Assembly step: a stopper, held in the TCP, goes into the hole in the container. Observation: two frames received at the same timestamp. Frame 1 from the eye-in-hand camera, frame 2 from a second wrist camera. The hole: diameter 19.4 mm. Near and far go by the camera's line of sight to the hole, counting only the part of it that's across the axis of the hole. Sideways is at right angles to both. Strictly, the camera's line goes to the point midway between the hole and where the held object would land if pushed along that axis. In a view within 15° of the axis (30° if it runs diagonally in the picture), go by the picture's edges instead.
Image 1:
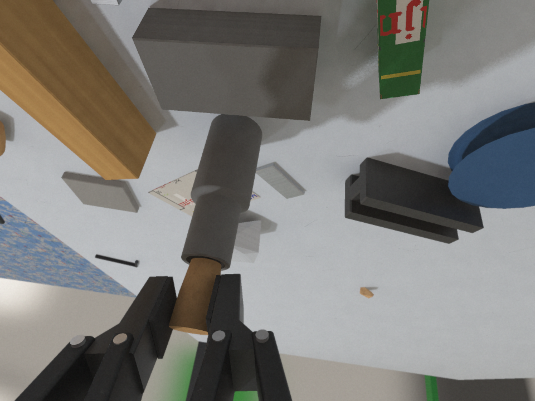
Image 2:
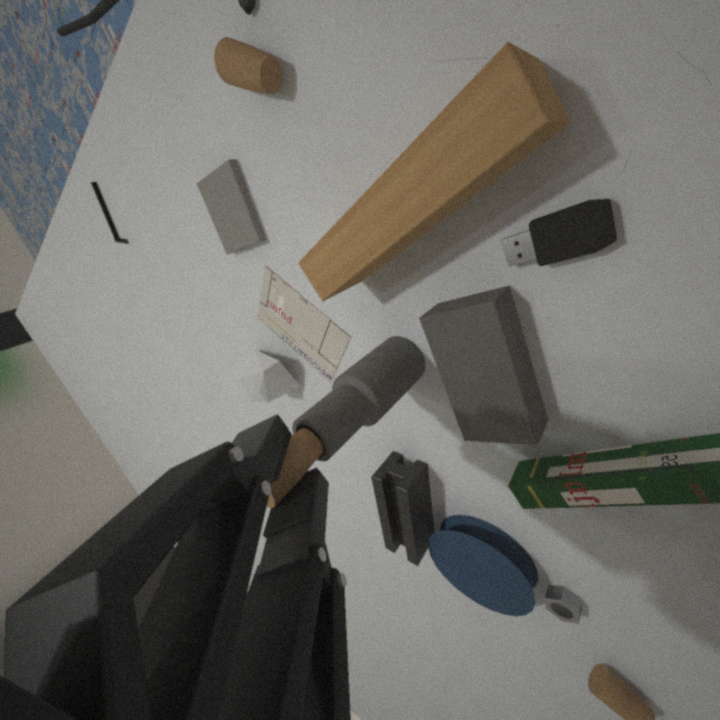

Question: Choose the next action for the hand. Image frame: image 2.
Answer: It's lined up and straight, so slide it straight in.
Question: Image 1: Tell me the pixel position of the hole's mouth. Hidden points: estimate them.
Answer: (205, 262)
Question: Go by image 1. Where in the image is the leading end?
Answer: (206, 263)
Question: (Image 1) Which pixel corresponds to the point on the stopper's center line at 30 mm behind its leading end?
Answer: (191, 327)
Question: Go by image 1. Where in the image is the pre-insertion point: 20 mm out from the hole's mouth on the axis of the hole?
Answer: (195, 304)
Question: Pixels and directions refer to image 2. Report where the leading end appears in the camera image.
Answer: (310, 441)
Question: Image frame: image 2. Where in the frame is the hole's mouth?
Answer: (310, 441)
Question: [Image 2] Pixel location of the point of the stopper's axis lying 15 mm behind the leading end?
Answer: (287, 462)
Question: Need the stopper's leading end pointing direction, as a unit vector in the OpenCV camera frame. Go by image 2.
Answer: [0.59, -0.45, 0.67]
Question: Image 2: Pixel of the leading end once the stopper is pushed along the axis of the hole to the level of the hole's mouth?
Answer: (310, 441)
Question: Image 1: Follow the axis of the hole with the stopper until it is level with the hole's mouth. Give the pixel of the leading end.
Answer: (206, 263)
